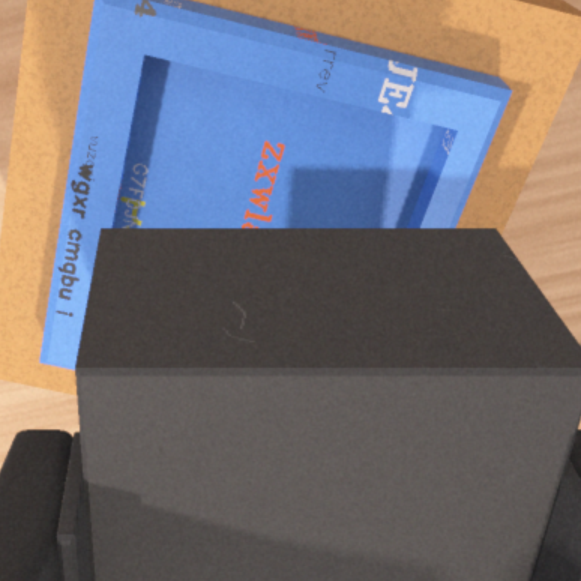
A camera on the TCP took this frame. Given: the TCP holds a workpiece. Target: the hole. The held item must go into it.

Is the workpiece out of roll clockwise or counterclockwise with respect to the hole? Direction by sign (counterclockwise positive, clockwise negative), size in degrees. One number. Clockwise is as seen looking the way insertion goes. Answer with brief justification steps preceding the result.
Across its leading end, its midline runs from x=113, y=391 to x=456, y=391
Matched to the hole, that would run from x=116, y=360 to x=446, y=422
So it's rolled about 12° counterclockwise
Answer: 12
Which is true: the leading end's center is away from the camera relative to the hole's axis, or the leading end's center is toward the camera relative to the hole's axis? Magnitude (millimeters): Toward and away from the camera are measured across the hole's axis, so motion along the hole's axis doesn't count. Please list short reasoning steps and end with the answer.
Leading end at x=285, y=391, hole at x=260, y=241
Gap along the axis ≈ 41.9 mm
Pushed straight in, it lands at x=276, y=281
Its miss has a component of 41.8 px away from the camera
Scale that way ≈ 4.58 px/mm
Offset = 41.8 / 4.58 = 9.1 mm
Answer: Away, 9.1 mm
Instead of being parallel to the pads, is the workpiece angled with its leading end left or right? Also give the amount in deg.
0°
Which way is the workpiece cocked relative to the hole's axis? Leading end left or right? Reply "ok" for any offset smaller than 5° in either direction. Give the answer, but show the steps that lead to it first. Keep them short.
Leading end at x=285, y=391
30 mm back along its center line: x=305, y=508
If it were straight, that would be at x=294, y=507
The difference has a component of 10.7 px right
At about 7.25 px/mm, that's 10.7 / 7.25 = 1.5 mm
Its back end leans asin(1.5 / 30) = 3° that way, so its leading end points left
Answer: ok
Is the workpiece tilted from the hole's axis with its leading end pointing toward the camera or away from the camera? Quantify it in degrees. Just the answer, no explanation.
Toward, 1°
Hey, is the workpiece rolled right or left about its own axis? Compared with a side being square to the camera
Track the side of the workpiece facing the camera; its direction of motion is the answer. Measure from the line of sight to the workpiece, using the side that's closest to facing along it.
Right
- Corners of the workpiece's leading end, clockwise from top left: x=105, y=230, x=489, y=230, x=430, y=522, x=120, y=522
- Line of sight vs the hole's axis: 23°
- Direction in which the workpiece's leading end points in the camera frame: [0.00, -0.57, 0.82]
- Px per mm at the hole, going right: 5.1
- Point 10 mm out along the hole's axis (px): x=261, y=262
